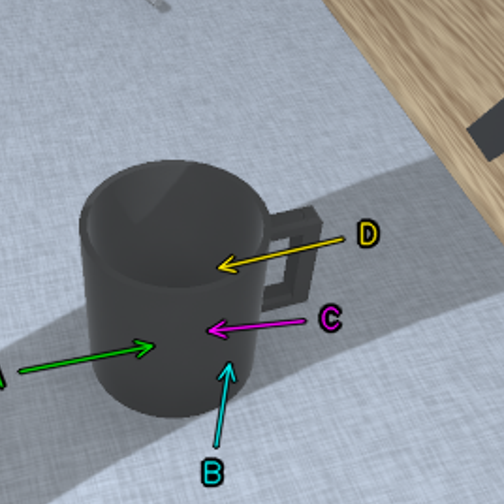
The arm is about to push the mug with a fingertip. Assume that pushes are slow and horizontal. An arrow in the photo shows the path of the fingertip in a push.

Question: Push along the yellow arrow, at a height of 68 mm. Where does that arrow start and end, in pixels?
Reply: From (342, 239) to (219, 267)

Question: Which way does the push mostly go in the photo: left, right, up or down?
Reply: left

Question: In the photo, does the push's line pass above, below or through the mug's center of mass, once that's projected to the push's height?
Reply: Below it

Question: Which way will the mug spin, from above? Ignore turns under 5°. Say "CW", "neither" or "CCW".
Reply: CW
